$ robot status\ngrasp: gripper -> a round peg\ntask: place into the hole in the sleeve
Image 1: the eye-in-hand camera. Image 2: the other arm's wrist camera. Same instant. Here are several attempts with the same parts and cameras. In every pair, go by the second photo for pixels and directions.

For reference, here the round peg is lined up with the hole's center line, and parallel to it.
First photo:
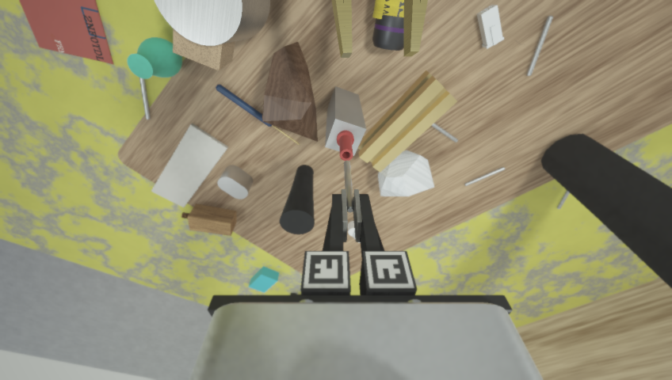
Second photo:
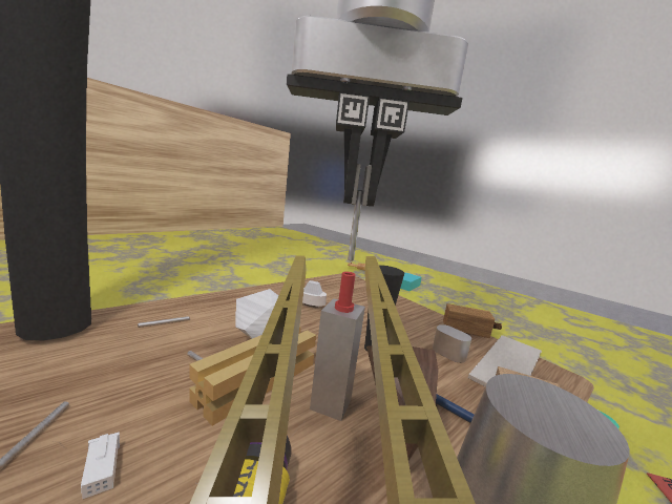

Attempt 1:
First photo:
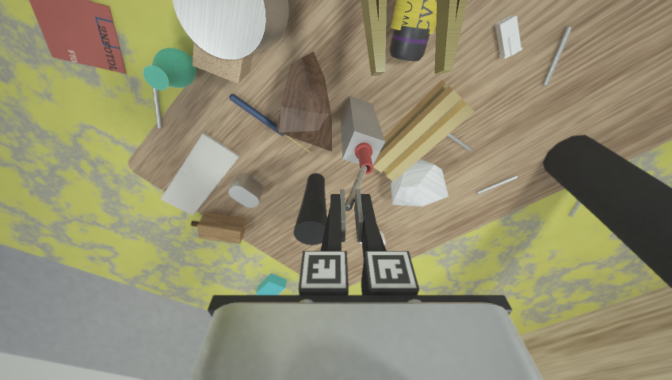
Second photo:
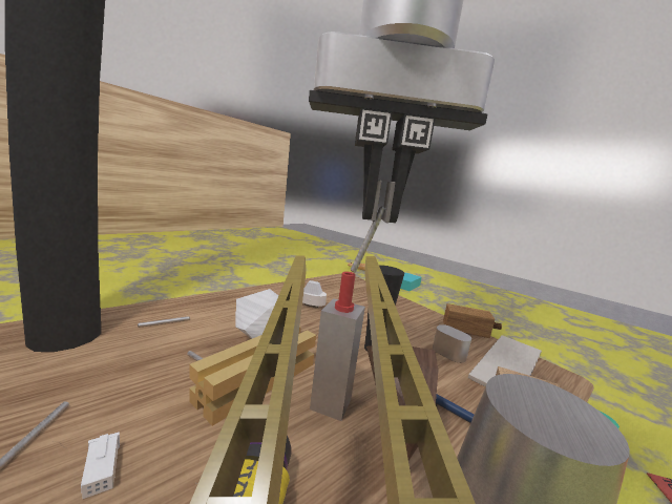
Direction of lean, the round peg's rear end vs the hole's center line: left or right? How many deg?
right, 16.6 deg

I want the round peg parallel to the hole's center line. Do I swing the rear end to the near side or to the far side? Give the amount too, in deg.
far side, 3.2 deg

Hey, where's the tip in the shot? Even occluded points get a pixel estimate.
[352, 271]

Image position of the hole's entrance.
[348, 273]

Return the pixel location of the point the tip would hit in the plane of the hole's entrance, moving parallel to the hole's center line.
[352, 275]

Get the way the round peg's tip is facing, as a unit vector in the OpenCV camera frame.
[-0.39, 0.87, 0.29]

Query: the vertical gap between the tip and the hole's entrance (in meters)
0.0026 m

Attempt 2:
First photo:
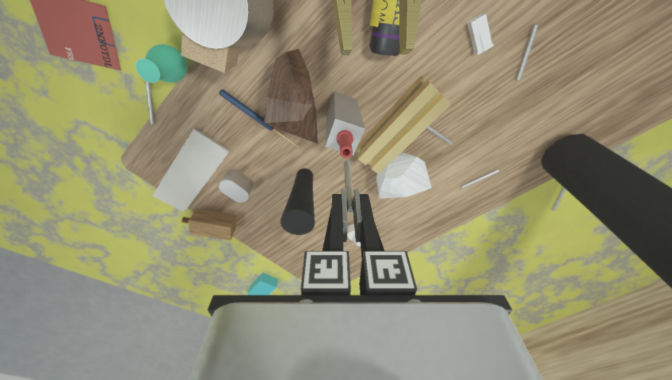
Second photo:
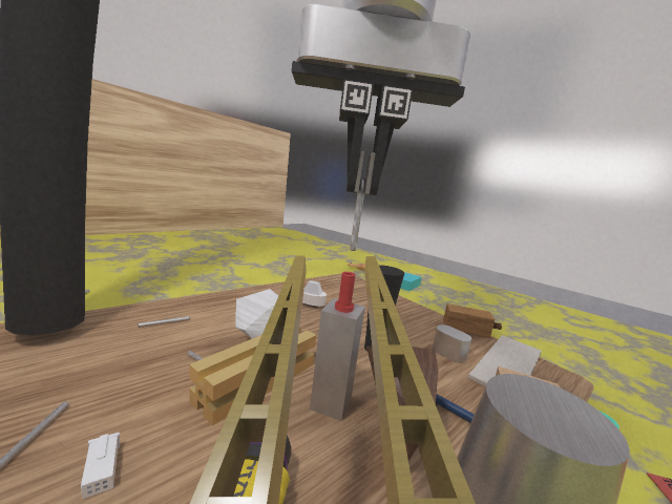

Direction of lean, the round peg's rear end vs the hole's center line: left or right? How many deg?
right, 0.4 deg

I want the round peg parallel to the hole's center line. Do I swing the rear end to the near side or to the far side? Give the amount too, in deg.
near side, 2.8 deg

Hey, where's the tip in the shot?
[352, 250]

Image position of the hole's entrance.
[348, 273]

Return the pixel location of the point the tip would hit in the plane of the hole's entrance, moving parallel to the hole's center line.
[349, 274]

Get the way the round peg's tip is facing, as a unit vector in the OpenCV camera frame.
[-0.13, 0.97, 0.18]

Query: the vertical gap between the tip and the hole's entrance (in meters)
0.0162 m

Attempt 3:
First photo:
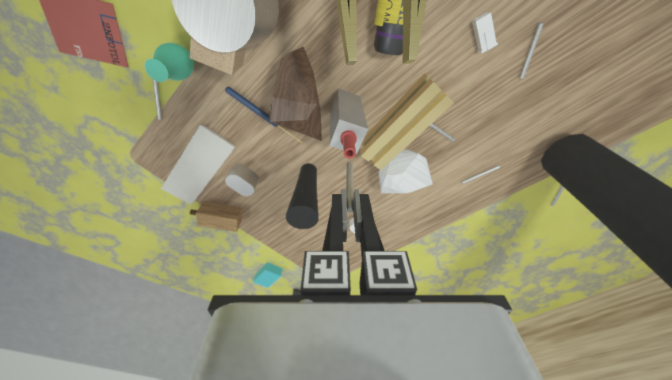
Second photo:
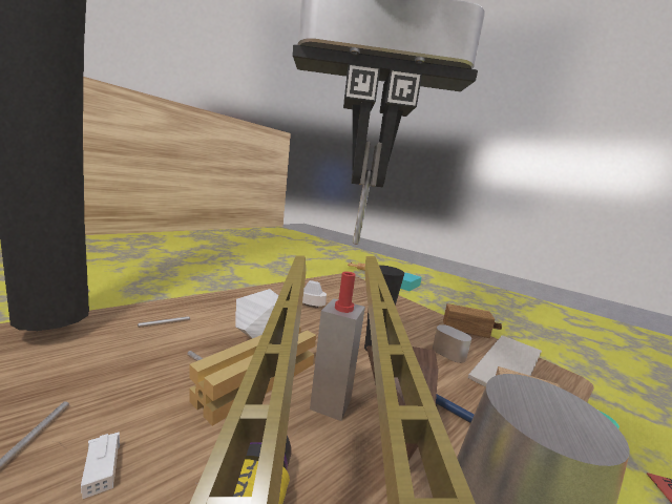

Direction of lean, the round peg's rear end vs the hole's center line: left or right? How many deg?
right, 2.7 deg

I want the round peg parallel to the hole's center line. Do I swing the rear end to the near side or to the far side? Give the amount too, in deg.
far side, 1.3 deg

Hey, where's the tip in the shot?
[355, 243]

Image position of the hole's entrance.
[348, 273]

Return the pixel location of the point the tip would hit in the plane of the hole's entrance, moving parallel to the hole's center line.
[351, 275]

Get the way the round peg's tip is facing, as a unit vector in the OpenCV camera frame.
[-0.17, 0.95, 0.25]

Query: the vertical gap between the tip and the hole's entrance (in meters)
0.0215 m

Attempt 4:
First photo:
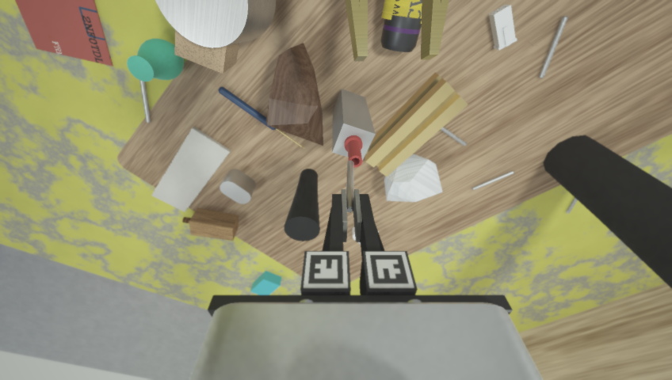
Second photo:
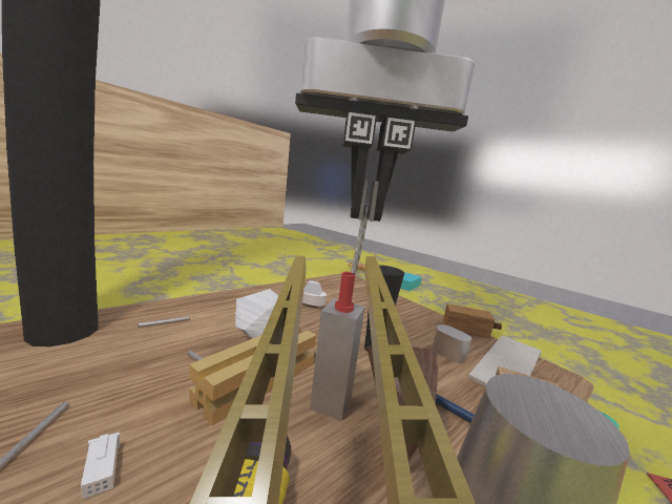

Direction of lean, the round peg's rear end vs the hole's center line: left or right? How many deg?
right, 3.3 deg

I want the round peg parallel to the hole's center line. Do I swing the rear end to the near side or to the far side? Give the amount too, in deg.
near side, 0.4 deg

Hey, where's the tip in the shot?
[353, 273]

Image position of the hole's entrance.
[348, 273]

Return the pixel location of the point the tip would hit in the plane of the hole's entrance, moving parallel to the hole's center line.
[353, 273]

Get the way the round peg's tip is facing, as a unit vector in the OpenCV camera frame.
[-0.18, 0.96, 0.22]

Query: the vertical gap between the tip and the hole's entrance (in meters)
0.0002 m

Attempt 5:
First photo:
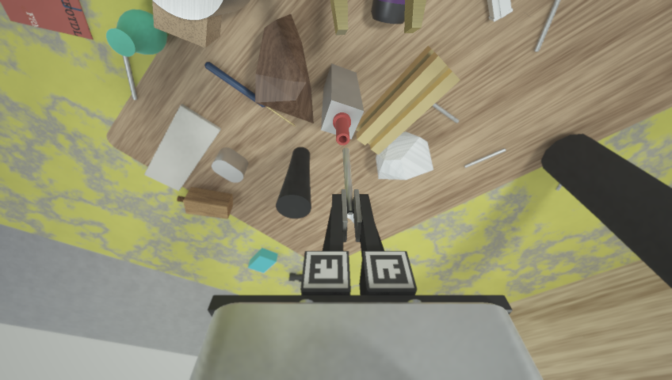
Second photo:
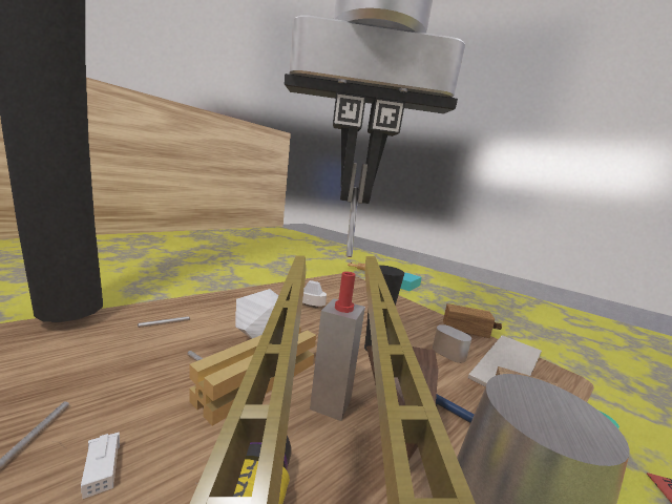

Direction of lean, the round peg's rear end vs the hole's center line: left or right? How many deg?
left, 2.1 deg

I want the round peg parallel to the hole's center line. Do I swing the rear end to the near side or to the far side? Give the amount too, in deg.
near side, 12.1 deg

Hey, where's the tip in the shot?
[348, 257]

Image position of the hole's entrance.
[348, 273]

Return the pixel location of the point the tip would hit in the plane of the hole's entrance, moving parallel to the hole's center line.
[346, 273]

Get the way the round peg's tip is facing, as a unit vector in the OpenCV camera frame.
[-0.10, 1.00, 0.02]

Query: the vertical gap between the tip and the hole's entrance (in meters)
0.0111 m
